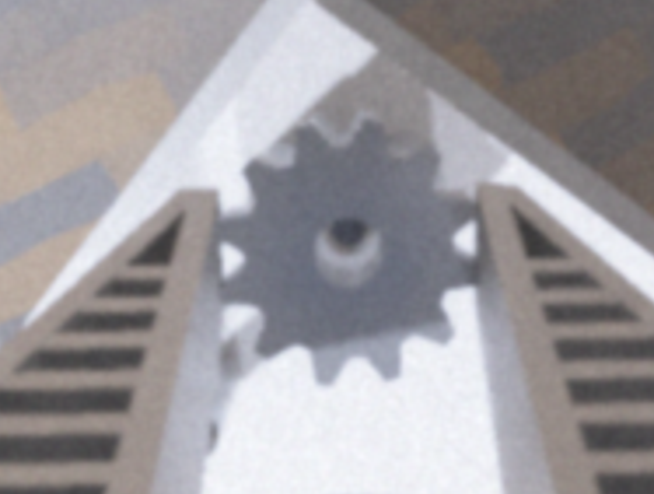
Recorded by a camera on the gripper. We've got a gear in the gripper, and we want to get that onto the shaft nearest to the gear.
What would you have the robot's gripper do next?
It's lined up and straight, so slide it straight on.
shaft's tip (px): (348, 230)
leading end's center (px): (348, 237)
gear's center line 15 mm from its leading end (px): (348, 251)
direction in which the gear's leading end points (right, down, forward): [-0.04, 0.00, 1.00]
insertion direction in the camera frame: [-0.04, 0.00, 1.00]
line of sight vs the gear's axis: 4.6°
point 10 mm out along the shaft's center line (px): (348, 238)
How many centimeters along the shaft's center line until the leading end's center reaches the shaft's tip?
Unclear from nearly end-on: about 0 to 1.3 cm. A look from the side would settle it.
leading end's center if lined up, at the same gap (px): (348, 237)
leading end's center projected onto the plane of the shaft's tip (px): (348, 230)
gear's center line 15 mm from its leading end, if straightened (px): (348, 251)
